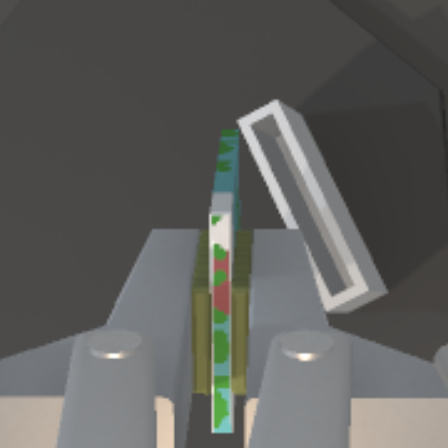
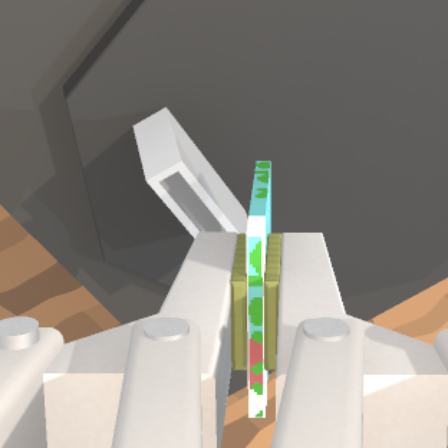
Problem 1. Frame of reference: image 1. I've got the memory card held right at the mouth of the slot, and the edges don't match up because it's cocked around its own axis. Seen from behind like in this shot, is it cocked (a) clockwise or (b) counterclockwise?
a
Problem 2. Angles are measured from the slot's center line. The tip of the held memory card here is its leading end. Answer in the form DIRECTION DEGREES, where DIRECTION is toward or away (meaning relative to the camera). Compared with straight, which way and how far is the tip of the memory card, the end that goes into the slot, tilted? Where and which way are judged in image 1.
away 22
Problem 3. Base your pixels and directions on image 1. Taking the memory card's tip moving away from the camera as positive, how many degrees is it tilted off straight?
22°
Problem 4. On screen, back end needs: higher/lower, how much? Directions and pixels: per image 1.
Higher, 18°
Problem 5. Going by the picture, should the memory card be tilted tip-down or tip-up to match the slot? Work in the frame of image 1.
tip-down
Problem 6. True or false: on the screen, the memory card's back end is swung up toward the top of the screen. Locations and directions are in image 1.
False
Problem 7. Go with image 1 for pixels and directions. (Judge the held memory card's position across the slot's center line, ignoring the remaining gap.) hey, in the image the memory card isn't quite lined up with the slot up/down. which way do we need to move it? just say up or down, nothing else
up
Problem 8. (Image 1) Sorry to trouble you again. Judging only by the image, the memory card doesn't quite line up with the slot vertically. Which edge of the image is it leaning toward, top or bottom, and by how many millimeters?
Bottom, 4.7 mm
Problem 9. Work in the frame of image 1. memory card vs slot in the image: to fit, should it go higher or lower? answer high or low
high
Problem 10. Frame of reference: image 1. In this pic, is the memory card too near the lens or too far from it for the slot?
Too far
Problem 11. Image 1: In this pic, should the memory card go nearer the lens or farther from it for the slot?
Nearer
